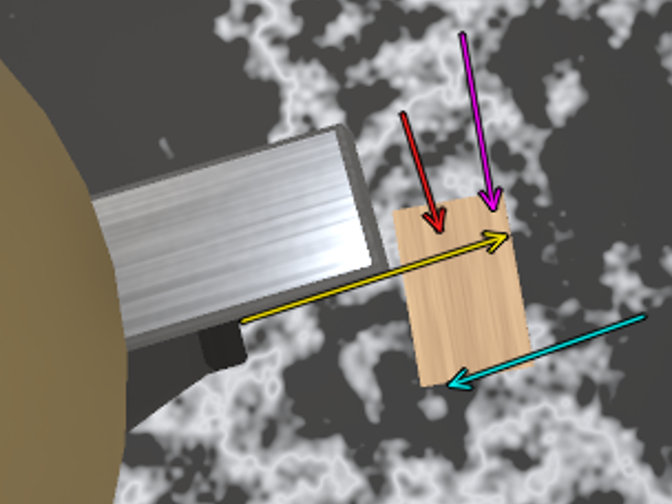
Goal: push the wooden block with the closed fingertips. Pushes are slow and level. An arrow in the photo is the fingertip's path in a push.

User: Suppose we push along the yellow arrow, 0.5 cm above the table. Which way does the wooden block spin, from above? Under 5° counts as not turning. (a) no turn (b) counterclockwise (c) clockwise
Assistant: c
